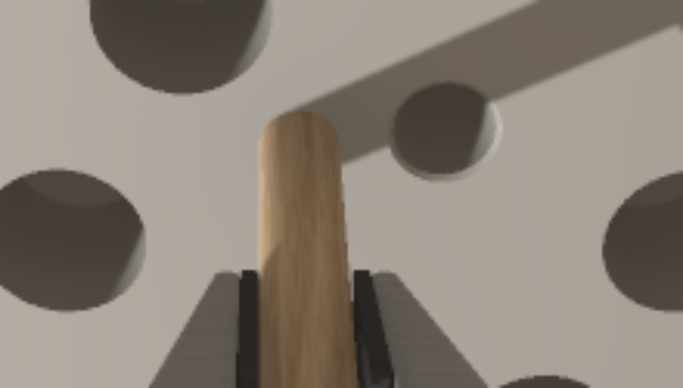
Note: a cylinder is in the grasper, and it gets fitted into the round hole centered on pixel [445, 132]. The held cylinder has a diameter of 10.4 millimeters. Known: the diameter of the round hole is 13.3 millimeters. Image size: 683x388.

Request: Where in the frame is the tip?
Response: [299, 146]
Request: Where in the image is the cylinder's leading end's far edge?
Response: [303, 180]
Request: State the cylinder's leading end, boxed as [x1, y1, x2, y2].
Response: [259, 110, 339, 180]
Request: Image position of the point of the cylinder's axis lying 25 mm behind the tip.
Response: [303, 250]
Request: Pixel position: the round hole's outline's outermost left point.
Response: [393, 138]
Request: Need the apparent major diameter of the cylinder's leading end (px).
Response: 80
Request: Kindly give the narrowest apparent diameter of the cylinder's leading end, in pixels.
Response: 70
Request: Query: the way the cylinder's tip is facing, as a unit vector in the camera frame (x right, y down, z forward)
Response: [0.00, -0.56, 0.83]
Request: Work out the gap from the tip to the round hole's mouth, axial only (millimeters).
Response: 0
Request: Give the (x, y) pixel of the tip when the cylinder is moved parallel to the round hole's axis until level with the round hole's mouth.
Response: [299, 145]
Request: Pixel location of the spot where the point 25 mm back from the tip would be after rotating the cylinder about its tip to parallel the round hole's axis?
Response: [303, 250]
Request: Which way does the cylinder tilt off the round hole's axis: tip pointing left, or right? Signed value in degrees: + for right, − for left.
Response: 0
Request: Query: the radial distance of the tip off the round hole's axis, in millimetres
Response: 19
